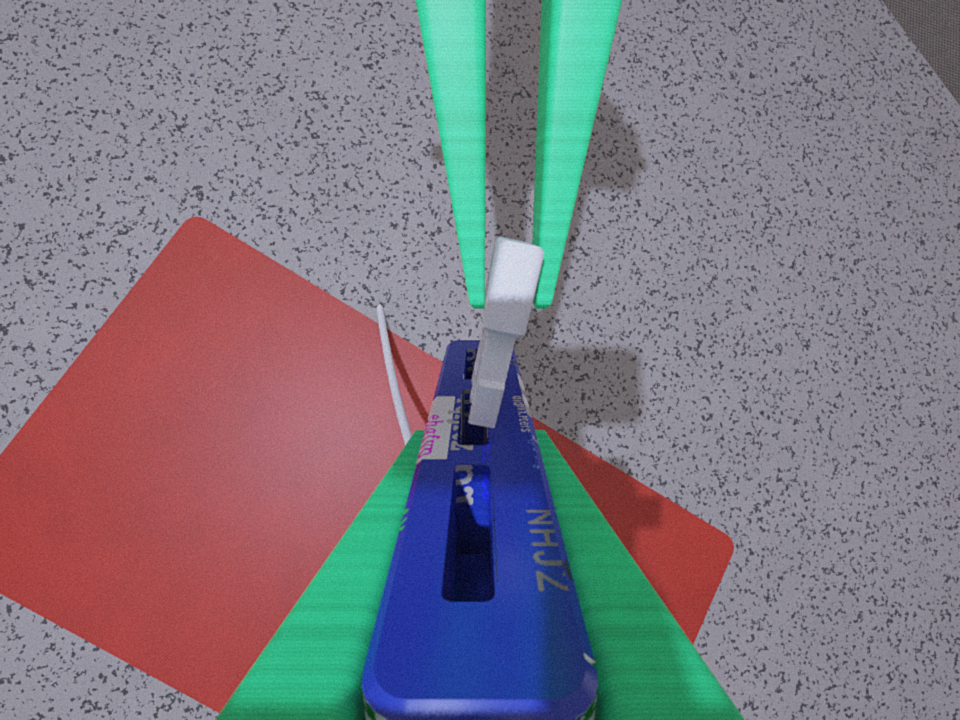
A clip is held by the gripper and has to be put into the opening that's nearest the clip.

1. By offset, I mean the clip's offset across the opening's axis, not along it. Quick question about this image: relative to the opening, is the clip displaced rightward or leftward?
It's displaced rightward.
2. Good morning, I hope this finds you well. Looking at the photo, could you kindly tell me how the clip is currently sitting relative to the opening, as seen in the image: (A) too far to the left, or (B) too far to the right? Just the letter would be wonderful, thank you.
B
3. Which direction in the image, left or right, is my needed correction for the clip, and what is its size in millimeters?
Left, 2.1 mm
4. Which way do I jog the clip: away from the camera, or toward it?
toward
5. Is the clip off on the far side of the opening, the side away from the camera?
Yes
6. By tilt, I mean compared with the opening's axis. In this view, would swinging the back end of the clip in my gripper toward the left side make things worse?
No
